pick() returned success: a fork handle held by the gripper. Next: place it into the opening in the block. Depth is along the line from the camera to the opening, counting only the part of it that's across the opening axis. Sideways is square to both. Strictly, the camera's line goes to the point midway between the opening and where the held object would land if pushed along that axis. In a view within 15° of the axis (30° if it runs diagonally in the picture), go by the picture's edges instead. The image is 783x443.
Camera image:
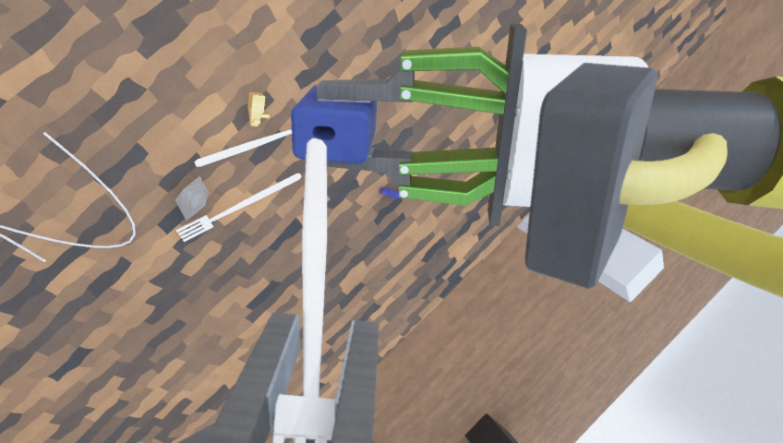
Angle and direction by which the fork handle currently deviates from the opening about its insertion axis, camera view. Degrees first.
17.7° clockwise

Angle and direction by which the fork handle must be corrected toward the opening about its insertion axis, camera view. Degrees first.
17.7° counterclockwise

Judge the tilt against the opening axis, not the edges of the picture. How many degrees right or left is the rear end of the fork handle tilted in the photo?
15.5° right.

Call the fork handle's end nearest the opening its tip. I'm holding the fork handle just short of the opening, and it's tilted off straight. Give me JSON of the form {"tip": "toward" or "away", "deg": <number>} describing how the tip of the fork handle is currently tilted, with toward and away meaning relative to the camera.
{"tip": "toward", "deg": 5.6}

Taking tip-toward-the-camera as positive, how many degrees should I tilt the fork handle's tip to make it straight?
-5.6 degrees

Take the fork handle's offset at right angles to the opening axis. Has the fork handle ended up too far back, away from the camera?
No

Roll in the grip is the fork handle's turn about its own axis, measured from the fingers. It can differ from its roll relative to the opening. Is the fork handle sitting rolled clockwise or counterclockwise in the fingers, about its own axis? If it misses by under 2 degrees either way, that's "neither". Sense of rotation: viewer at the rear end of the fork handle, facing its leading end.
Clockwise
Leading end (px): (316, 141)
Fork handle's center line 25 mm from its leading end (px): (316, 174)
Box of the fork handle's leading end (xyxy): [311, 138, 322, 144]
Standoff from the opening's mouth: 30.1 mm
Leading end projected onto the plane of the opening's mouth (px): (328, 121)
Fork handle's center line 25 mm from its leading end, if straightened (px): (304, 162)
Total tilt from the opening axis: 16.5 degrees
